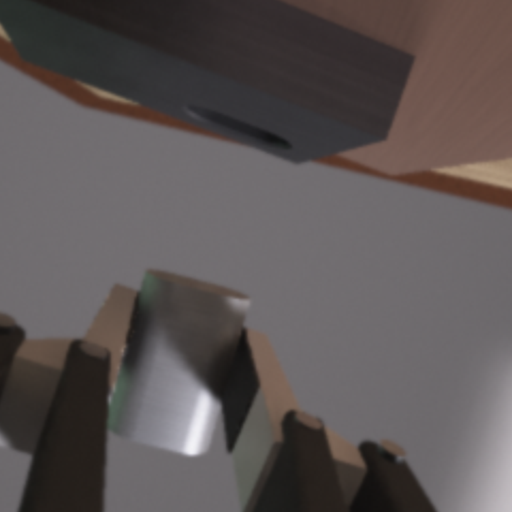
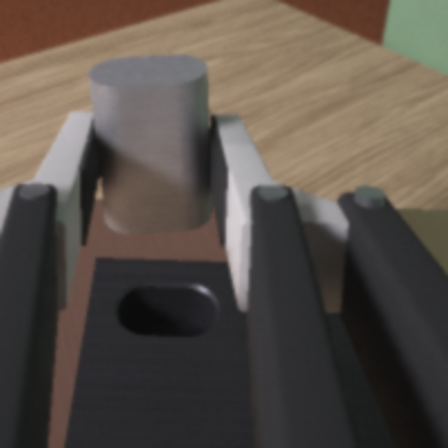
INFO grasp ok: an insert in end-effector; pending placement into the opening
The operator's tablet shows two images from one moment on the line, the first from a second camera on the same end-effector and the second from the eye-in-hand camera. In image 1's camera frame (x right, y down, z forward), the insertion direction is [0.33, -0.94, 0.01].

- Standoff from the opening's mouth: 37 mm
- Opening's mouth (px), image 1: (237, 128)
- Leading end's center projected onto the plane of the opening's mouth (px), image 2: (156, 327)
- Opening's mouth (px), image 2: (167, 308)

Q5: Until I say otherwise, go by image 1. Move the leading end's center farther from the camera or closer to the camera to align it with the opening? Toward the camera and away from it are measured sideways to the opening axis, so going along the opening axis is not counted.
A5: Farther

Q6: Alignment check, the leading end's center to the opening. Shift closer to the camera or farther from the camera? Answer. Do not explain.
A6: Farther
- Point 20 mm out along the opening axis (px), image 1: (208, 208)
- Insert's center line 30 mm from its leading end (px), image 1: (163, 411)

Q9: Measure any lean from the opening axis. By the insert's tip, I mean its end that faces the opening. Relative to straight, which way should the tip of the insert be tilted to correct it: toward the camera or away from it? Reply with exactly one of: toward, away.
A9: away

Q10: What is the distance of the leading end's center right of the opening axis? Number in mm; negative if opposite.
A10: 3

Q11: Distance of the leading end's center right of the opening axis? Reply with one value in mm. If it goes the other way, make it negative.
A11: 3
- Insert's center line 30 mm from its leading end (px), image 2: (149, 93)
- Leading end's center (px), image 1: (198, 284)
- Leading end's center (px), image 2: (158, 212)
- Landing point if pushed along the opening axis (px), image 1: (253, 128)

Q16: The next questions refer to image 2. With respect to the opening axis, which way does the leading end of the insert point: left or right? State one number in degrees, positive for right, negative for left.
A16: 4.5

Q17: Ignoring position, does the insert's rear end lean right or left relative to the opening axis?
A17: Left
